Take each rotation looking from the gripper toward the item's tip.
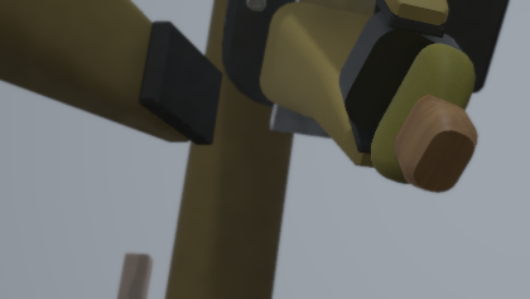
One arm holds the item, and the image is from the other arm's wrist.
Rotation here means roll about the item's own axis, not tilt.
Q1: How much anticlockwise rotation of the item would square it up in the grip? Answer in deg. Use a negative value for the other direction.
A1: -14

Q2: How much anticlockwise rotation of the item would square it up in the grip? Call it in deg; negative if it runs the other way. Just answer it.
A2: -14
